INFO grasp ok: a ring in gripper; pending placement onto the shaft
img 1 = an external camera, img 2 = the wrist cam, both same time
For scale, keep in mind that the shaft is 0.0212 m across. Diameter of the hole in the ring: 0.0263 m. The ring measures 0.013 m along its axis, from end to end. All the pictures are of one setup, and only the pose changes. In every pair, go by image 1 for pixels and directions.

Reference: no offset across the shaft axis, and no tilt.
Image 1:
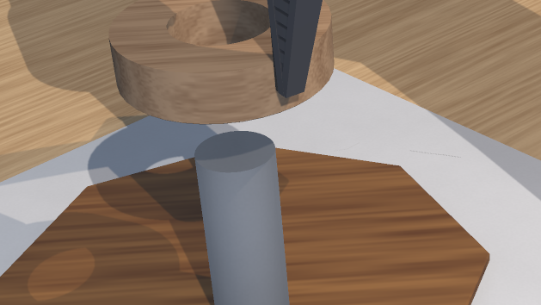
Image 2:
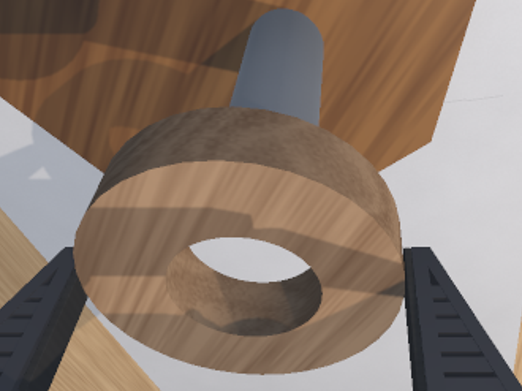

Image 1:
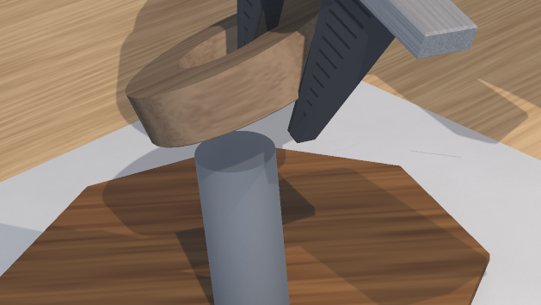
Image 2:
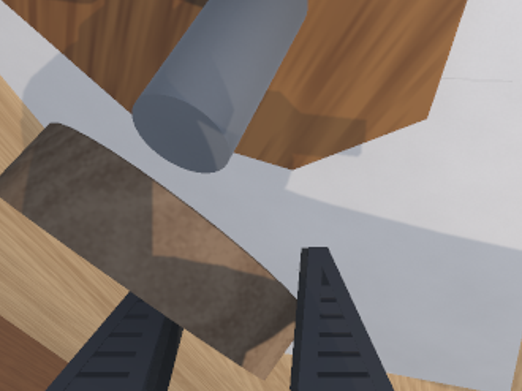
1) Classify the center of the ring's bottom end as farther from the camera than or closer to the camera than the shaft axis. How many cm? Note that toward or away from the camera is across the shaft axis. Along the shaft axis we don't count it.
1.05 cm closer
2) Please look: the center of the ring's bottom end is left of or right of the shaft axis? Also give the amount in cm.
0.57 cm right
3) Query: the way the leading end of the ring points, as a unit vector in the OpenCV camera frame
[0.41, 0.84, 0.37]

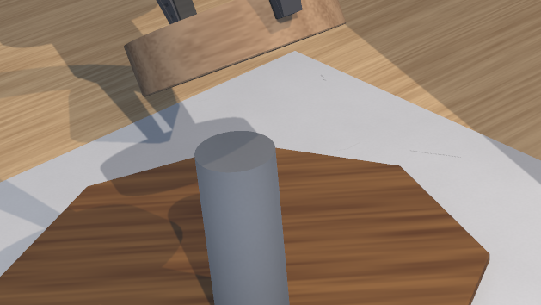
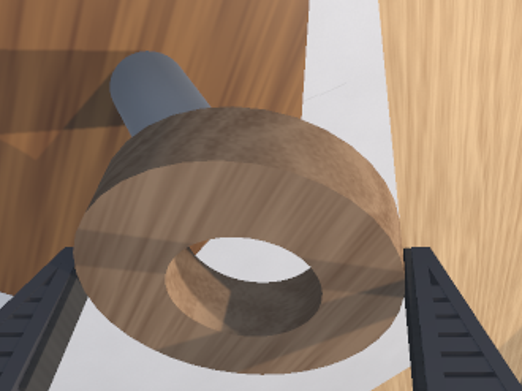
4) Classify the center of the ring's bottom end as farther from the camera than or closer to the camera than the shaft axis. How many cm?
0.26 cm farther
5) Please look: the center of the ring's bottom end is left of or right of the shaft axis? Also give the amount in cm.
0.51 cm right
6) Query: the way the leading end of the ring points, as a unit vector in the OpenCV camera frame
[0.34, 0.93, 0.14]

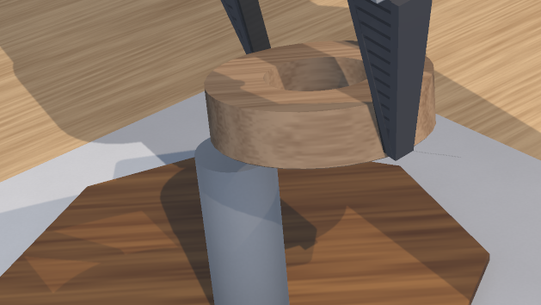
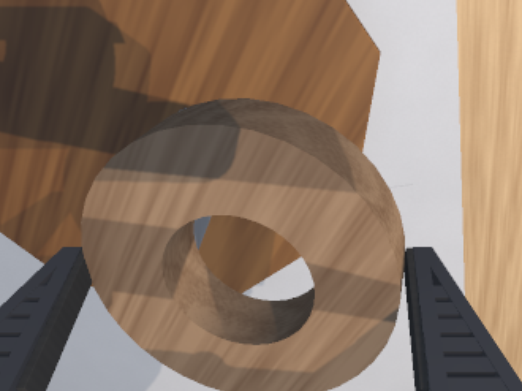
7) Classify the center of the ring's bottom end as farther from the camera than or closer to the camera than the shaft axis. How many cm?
1.98 cm closer
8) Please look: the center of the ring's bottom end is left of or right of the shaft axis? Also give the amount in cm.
2.25 cm right
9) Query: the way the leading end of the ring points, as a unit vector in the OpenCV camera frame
[0.07, 0.91, 0.41]
